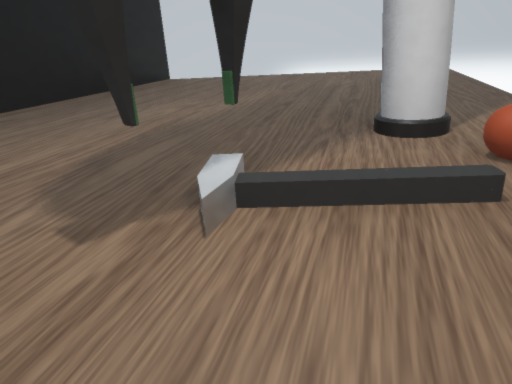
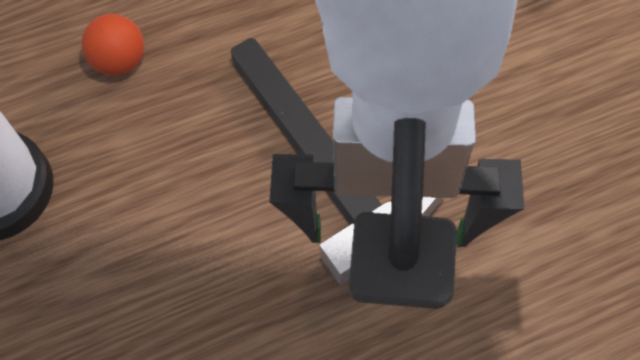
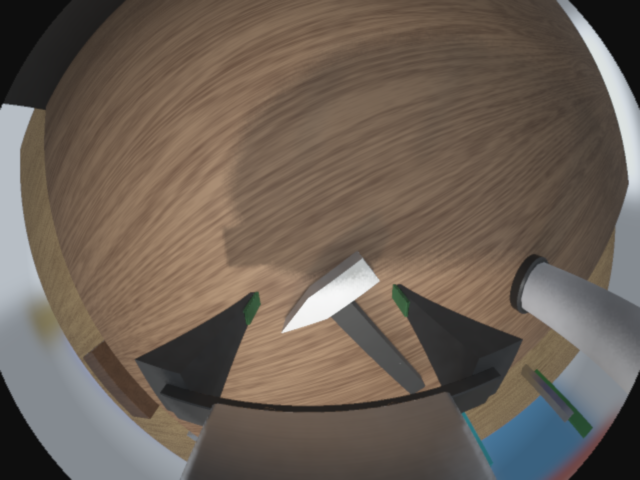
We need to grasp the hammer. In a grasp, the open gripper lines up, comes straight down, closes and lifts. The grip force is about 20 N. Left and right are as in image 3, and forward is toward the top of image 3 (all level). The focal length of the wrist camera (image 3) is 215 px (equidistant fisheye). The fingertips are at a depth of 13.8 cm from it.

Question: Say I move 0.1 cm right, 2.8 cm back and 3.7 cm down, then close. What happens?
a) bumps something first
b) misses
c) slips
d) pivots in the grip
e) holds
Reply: b

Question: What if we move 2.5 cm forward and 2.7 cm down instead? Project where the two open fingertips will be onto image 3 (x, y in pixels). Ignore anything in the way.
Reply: (266, 252) and (384, 246)

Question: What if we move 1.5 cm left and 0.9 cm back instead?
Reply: (241, 308) and (369, 303)

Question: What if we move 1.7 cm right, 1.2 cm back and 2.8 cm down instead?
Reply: (291, 295) and (399, 288)

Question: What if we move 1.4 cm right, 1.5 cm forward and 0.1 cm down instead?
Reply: (278, 278) and (412, 269)

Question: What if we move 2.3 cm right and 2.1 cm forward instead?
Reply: (291, 269) and (425, 260)

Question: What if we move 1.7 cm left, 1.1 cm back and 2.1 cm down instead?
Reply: (248, 297) and (361, 293)

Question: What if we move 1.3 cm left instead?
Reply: (241, 296) and (373, 291)
